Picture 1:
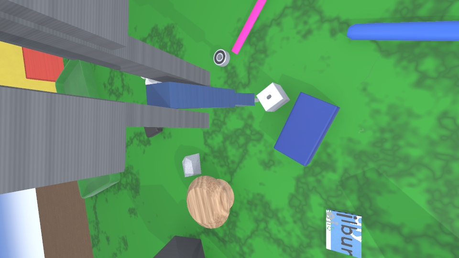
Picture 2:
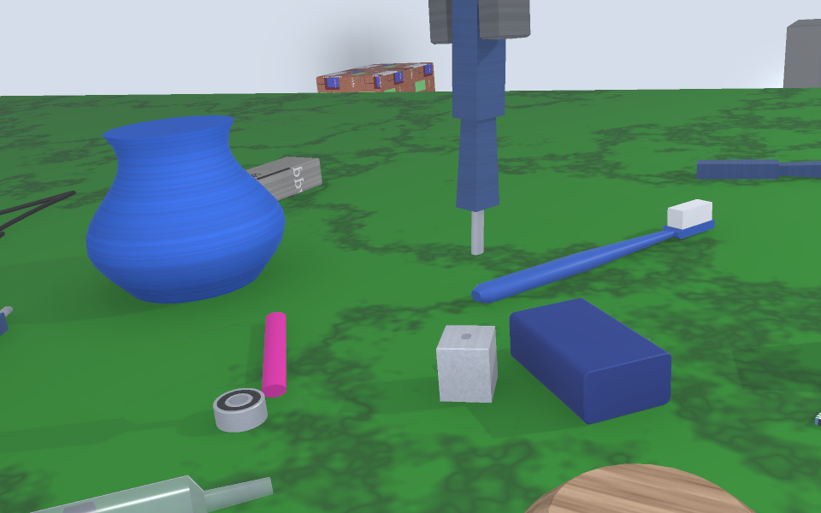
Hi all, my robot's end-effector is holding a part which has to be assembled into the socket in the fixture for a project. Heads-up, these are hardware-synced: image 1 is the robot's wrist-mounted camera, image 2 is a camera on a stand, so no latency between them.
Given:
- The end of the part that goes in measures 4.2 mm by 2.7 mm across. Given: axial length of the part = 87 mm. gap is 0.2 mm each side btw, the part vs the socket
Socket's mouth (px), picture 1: (269, 96)
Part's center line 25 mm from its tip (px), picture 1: (239, 99)
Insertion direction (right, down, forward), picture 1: [0.55, -0.04, 0.84]
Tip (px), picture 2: (477, 253)
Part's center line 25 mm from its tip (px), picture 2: (478, 172)
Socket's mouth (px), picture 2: (466, 336)
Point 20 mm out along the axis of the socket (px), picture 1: (258, 94)
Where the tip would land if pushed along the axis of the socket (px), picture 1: (271, 102)
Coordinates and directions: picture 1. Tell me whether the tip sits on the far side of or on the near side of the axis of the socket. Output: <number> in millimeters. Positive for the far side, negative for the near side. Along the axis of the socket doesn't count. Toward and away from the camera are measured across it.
-3.2
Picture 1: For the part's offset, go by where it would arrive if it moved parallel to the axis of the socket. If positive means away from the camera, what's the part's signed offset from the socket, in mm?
-3.2 mm
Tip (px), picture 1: (256, 100)
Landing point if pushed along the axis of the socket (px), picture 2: (482, 337)
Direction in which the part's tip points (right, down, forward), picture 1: [0.52, -0.10, 0.85]
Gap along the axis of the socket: 28.2 mm
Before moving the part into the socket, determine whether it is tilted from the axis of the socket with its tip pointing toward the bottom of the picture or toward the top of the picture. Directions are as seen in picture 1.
Up
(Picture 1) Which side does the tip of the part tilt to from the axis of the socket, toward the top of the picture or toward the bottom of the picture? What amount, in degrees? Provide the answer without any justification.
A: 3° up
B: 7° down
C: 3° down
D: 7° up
A
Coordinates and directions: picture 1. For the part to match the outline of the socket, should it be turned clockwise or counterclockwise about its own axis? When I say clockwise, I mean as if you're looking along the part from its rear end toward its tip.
Counterclockwise
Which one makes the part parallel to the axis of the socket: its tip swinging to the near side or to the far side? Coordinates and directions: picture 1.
Near side
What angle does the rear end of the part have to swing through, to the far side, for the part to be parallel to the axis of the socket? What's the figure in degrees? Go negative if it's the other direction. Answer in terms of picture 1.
3
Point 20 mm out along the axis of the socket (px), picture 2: (462, 277)
